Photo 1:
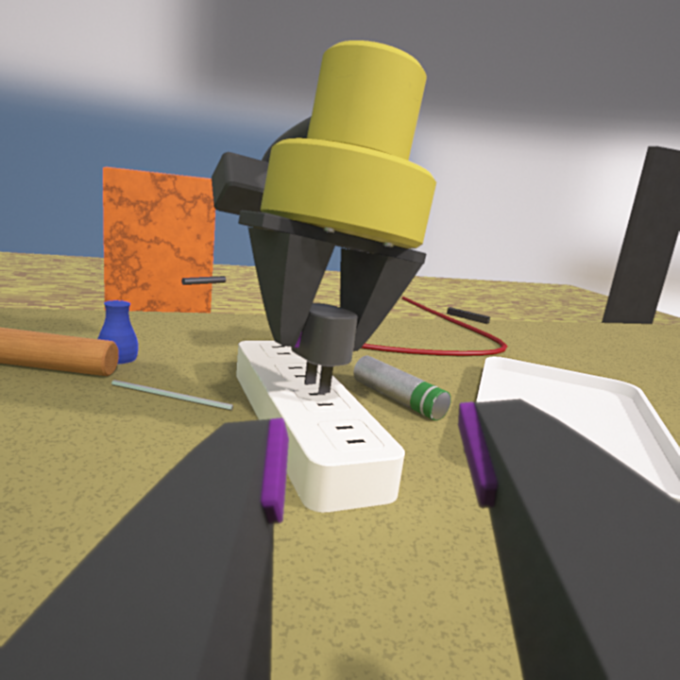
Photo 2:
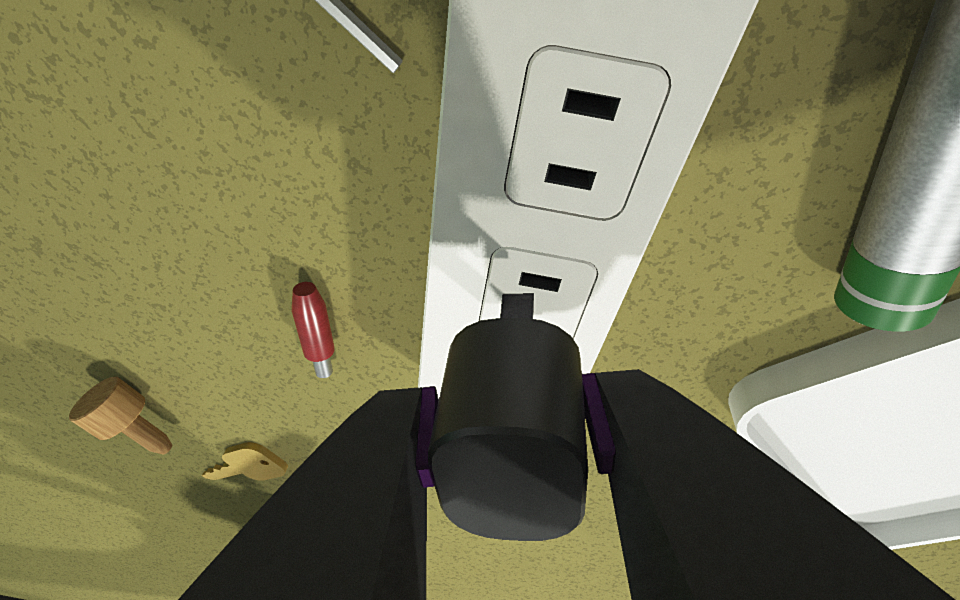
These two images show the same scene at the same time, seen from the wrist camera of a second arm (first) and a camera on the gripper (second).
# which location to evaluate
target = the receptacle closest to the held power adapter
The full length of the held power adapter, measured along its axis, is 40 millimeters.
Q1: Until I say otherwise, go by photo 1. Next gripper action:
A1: Swing the held power adapter's back end 2 degrees toward the camera, pivoting on its tip. Roll it 13 degrees clockwise, as seen from its back end. Shift the held power adapter 2.6 mm right and 0.9 mm away from the camera. Then guide it straight in.
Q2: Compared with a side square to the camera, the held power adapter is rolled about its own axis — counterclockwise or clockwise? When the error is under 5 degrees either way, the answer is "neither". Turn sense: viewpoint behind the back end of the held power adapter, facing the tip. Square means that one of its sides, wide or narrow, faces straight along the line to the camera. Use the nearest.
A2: Counterclockwise
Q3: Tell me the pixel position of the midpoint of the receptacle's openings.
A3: [321, 399]
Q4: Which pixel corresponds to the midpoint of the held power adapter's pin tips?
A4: [316, 389]
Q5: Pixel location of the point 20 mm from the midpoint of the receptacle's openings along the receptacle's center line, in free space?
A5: [325, 360]
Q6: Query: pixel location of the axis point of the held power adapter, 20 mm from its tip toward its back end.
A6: [321, 349]
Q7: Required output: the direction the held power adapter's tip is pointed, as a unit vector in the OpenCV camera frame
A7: [-0.12, 0.96, 0.25]
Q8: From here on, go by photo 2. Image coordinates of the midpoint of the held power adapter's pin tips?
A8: [519, 318]
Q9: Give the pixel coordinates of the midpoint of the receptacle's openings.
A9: [533, 304]
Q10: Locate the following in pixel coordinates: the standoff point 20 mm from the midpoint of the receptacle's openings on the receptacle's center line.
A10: [528, 374]
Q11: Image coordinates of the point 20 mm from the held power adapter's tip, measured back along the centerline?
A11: [515, 392]
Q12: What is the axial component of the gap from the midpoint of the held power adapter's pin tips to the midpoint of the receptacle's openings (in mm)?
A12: 5.4
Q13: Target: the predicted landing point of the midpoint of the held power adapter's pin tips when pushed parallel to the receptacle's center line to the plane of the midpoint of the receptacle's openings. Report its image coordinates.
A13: [521, 301]
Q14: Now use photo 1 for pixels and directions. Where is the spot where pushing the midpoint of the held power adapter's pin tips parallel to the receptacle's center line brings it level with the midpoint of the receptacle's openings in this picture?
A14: [315, 399]
